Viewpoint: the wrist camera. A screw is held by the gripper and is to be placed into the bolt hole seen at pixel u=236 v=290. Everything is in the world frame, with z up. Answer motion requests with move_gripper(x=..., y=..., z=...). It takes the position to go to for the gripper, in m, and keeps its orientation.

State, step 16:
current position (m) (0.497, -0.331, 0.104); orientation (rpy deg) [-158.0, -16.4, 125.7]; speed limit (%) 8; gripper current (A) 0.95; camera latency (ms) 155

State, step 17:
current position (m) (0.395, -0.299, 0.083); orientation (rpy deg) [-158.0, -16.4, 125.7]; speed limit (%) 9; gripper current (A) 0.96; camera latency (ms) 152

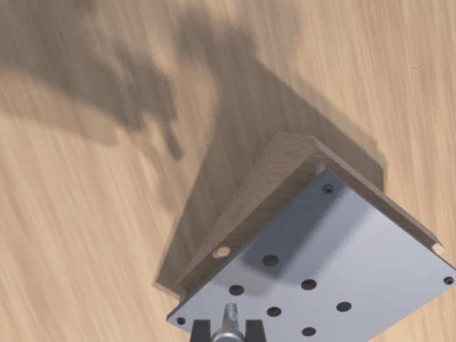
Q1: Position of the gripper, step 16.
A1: (0.497, -0.331, 0.104)

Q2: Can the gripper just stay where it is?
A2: move_gripper(x=0.395, y=-0.299, z=0.083)
